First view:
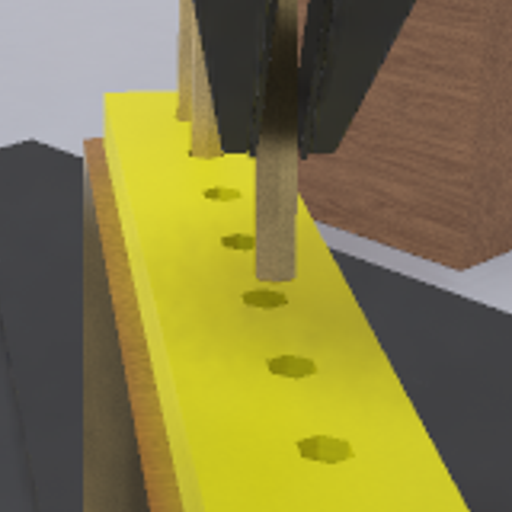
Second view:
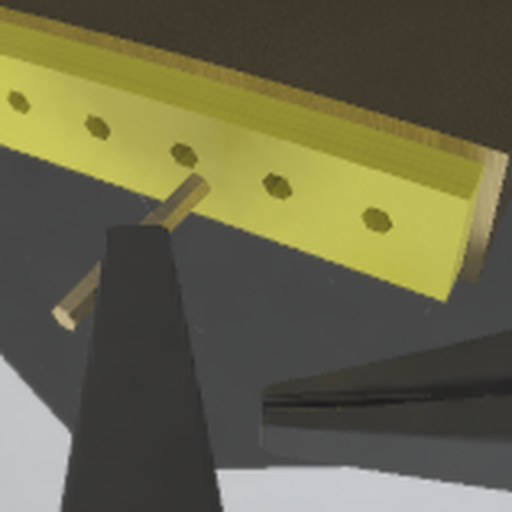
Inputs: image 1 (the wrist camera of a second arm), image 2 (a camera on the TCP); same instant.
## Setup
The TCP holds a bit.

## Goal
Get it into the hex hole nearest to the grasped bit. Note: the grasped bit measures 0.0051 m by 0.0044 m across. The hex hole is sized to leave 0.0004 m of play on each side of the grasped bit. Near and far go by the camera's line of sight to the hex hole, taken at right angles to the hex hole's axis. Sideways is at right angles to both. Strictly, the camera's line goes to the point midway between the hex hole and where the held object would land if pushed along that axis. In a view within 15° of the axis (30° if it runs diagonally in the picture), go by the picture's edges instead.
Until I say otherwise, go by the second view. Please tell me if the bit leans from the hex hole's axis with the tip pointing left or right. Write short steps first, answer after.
Tip at (199, 183)
30 mm back along its center line: (85, 297)
If it were straight, that would be at (107, 306)
The difference has a component of 23.0 px left
At about 6.59 px/mm, that's 23.0 / 6.59 = 3.5 mm
Its tail end leans asin(3.5 / 30) = 7° that way, so its tip points right
Answer: right
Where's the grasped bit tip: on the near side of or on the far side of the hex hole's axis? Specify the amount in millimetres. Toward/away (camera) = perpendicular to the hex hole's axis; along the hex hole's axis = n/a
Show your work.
The second view: tip at (199, 183), hex hole at (184, 155)
The first view: tip at (275, 278), hex hole at (264, 298)
Let g be the gap along the axis, d the offset away from the second view's camera, and s the offset to the right in the second view
s ≈ 5.1 mm
In the second view it looks 2.0 mm out along the axis: 0.76 g + 0.65 d - 0.01 s = 2.0
In the first view it looks 1.1 mm across the axis (right is positive): -0.95 d - 0.32 s = 1.1
Solving: g = 5.2 mm, d = -2.9 mm
Answer: near side, 2.9 mm
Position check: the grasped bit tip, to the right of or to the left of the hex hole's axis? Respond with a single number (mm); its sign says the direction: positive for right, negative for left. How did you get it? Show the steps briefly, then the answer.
Tip at (199, 183), hex hole at (184, 155)
Gap along the axis ≈ 5.2 mm
Pushed straight in, it lands at (213, 165)
Its miss has a component of 29.3 px right
Scale that way ≈ 5.79 px/mm
Offset = 29.3 / 5.79 = 5.1 mm
Answer: 5.1
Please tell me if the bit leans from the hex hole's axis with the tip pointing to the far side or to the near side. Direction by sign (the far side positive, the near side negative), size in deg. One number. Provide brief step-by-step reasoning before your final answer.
Tip at (199, 183)
30 mm back along its center line: (85, 297)
If it were straight, that would be at (107, 306)
The difference has a component of 8.1 px to the far side
At about 3.36 px/mm, that's 8.1 / 3.36 = 2.4 mm
Its tail end leans asin(2.4 / 30) = 5° that way, so its tip points to the near side
Answer: -5
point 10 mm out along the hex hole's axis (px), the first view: (268, 220)
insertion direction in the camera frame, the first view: [0.03, 0.93, 0.36]
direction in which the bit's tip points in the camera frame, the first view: [0.04, 0.97, 0.22]
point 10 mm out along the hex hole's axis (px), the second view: (156, 191)
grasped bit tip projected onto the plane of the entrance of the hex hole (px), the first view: (273, 319)
